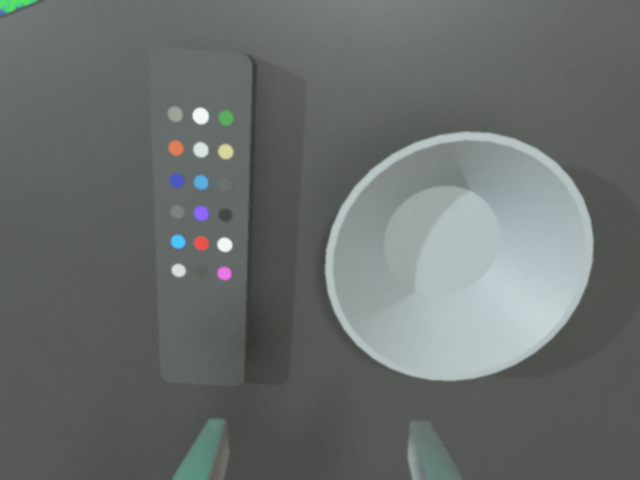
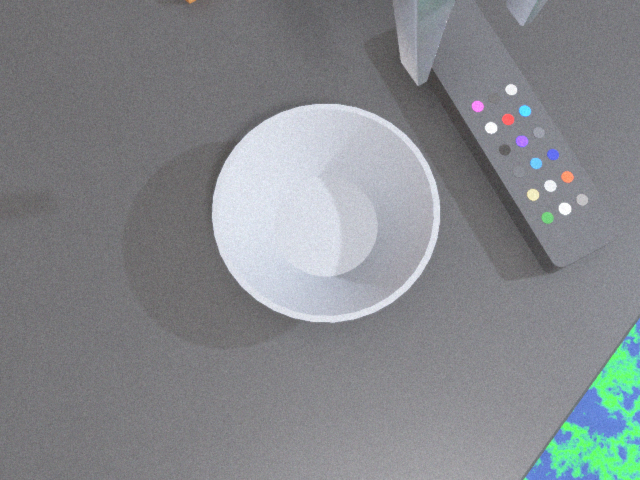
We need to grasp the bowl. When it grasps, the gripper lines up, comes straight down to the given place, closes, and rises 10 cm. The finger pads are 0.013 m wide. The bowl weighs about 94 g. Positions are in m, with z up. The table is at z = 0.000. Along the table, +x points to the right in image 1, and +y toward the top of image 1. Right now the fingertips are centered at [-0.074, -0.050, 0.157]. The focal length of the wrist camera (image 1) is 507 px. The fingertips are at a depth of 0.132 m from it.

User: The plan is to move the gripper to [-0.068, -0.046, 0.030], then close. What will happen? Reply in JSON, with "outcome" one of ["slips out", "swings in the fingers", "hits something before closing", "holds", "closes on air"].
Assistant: {"outcome": "swings in the fingers"}
